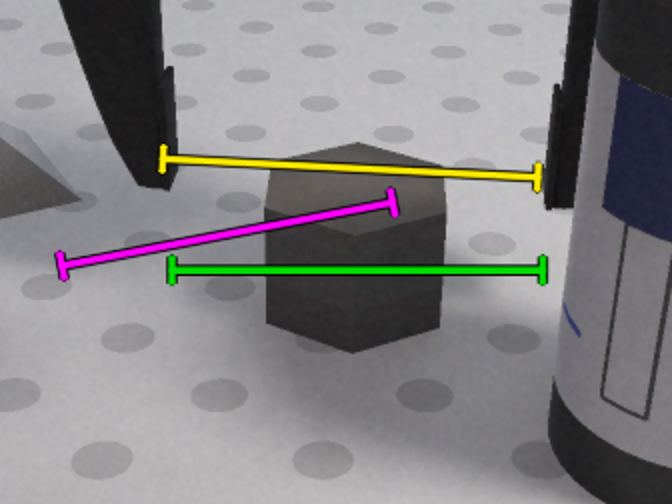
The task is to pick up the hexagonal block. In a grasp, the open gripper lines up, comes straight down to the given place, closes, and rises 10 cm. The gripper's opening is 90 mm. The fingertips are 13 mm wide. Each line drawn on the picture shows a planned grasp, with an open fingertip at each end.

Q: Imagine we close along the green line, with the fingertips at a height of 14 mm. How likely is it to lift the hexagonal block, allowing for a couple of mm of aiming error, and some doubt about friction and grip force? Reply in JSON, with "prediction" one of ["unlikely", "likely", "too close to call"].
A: {"prediction": "likely"}
